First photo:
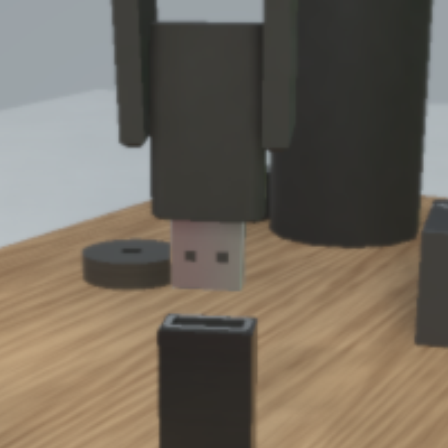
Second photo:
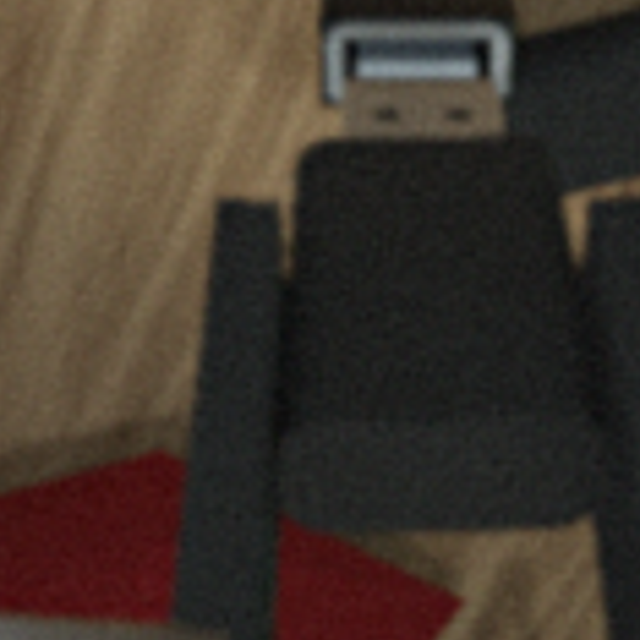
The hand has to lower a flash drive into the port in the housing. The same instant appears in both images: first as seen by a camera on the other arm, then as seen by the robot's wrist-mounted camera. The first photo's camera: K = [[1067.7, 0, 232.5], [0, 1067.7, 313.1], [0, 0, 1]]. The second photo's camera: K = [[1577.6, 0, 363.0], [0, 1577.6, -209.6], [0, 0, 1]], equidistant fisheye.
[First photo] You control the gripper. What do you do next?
It's lined up and straight, so slide it straight in.
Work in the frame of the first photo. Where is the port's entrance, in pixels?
x=208, y=322
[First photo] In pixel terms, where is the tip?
x=208, y=286
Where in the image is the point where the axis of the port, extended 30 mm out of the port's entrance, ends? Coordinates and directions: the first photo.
x=208, y=145
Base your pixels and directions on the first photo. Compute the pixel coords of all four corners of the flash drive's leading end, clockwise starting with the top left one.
x=175, y=281, x=245, y=284, x=242, y=291, x=170, y=288
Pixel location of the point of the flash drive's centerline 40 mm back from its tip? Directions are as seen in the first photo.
x=209, y=40
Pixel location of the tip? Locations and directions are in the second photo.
x=419, y=104
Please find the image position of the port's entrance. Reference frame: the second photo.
x=417, y=65
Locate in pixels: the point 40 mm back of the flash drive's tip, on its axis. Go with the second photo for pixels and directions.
x=441, y=447
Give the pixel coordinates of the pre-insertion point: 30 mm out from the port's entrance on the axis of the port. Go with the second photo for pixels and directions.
x=429, y=279
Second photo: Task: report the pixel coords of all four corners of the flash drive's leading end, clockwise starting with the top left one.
x=342, y=78, x=497, y=78, x=495, y=128, x=342, y=129
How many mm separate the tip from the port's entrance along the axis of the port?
6.4 mm
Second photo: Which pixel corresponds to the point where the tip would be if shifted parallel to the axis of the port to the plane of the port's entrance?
x=417, y=65
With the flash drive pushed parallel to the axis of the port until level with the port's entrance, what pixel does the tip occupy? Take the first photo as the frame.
x=208, y=322
